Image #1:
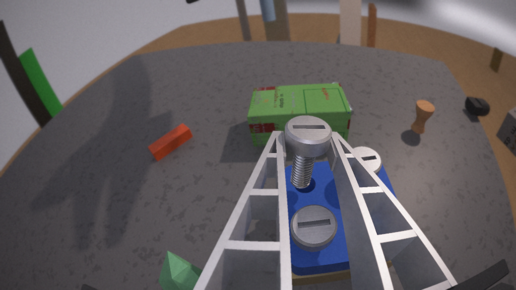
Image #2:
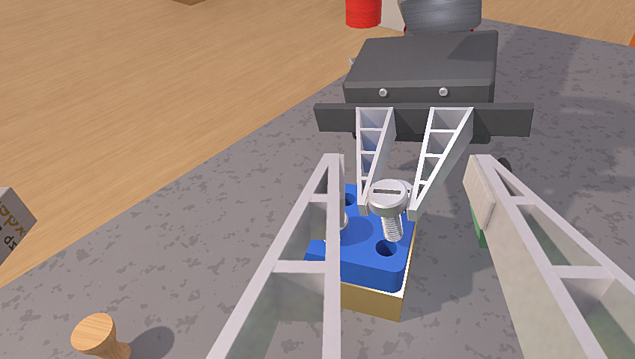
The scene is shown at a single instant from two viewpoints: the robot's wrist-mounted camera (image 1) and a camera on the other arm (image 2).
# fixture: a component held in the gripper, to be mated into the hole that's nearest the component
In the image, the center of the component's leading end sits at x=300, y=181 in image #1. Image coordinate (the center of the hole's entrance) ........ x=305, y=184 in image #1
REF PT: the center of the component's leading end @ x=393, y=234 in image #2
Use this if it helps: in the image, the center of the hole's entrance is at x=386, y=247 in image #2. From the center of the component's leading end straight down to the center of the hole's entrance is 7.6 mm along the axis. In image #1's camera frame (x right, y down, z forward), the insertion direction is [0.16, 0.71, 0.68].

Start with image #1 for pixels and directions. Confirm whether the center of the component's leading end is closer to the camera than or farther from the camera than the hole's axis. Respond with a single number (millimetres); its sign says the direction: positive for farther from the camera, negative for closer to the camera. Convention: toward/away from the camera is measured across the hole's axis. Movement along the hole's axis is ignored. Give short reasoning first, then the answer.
Image #1: tip at x=300, y=181, hole at x=305, y=184
Image #2: tip at x=393, y=234, hole at x=386, y=247
Let g be the gap along the axis, d the offset away from image #1's camera, and s the offset to the right in image #1
s ≈ -2.5 mm
In image #1 it looks 1.4 mm out along the axis: 0.58 g + 0.82 d + 0.01 s = 1.4
In image #2 it looks 7.0 mm out along the axis: 0.63 g - 0.75 d + 0.2 s = 7.0
Solving: g = 7.6 mm, d = -3.6 mm
So: -3.6
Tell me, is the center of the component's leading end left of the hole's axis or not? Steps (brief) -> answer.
Tip at x=300, y=181, hole at x=305, y=184
Gap along the axis ≈ 7.6 mm
Pushed straight in, it lands at x=300, y=189
Its miss has a component of 4.7 px left
Scale that way ≈ 1.91 px/mm
Offset = 4.7 / 1.91 = 2.5 mm
So: yes
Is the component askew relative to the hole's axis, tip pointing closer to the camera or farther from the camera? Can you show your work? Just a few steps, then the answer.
If it were straight, the component would be seen about 36° from end-on
It's seen about 42° from end-on
Its top leans 42 - 36 = 6° farther from the camera, so its tip points closer to the camera
So: closer
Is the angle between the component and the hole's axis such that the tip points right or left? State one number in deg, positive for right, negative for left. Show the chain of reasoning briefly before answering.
Tip at x=300, y=181
30 mm back along its center line: x=308, y=131
If it were straight, that would be at x=298, y=135
The difference has a component of 9.7 px right
At about 2.52 px/mm, that's 9.7 / 2.52 = 3.8 mm
Its top leans asin(3.8 / 30) = 7° that way, so its tip points left
So: -7
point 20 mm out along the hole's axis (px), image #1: x=305, y=158
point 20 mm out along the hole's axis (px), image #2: x=387, y=222
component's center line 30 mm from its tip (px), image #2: x=387, y=195
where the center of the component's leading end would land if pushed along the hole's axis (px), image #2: x=392, y=244
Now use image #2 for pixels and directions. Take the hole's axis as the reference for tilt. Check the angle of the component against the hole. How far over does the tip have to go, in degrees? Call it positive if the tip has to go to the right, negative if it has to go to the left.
-8°
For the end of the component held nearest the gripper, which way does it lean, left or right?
left
